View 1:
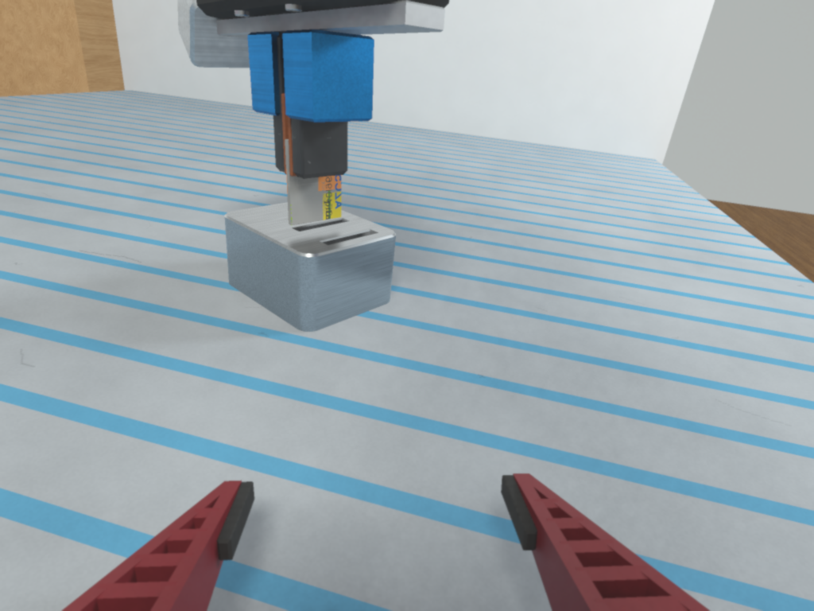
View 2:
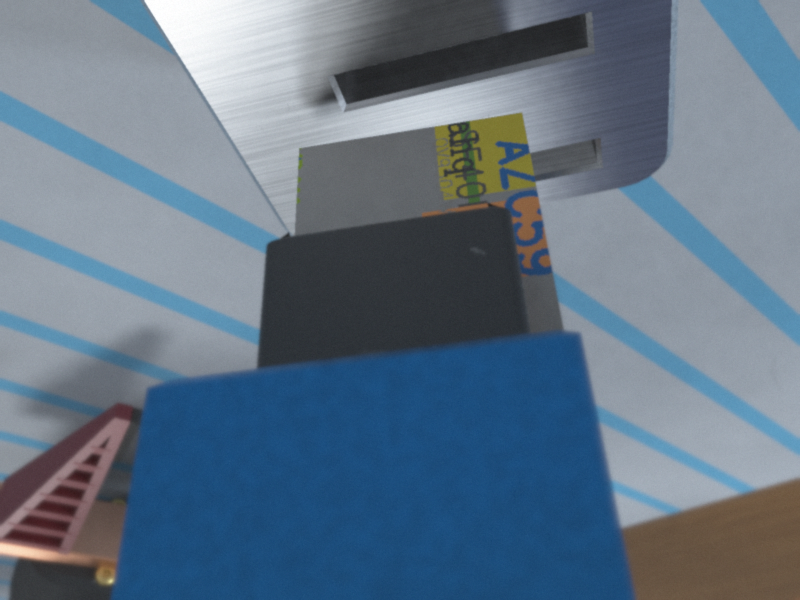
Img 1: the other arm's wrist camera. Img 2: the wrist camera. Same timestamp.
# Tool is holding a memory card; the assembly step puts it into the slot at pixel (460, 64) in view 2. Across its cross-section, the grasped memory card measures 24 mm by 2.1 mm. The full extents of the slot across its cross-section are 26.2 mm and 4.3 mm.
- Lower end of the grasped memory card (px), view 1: [315, 220]
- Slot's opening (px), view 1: [321, 224]
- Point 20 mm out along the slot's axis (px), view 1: [322, 177]
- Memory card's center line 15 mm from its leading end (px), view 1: [315, 183]
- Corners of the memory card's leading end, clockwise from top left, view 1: [288, 224], [338, 216], [341, 217], [291, 225]
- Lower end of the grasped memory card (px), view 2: [410, 136]
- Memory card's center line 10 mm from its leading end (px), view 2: [414, 205]
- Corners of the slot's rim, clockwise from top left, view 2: [333, 78], [586, 17], [589, 50], [346, 108]
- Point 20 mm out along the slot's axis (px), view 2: [481, 215]
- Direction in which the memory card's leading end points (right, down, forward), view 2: [-0.04, -0.81, 0.59]
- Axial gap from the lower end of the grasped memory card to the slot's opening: 3.9 mm
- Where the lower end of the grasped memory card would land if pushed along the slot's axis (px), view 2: [408, 110]
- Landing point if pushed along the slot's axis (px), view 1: [315, 230]
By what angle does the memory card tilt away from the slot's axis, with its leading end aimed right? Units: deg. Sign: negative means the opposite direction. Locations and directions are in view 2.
0
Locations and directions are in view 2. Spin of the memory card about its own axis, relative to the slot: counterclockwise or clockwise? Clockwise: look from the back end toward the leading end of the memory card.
Clockwise
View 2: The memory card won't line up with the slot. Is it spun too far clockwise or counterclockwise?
It's spun 5° too far clockwise.
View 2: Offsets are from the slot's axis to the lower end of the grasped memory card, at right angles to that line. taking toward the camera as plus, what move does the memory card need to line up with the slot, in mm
+5.4 mm
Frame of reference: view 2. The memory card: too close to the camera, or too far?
Too far
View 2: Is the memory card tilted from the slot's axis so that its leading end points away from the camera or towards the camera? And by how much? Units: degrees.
Away, 3 degrees
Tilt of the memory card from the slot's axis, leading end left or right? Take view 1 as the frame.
Right
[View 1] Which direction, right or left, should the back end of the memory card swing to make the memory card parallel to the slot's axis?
Right
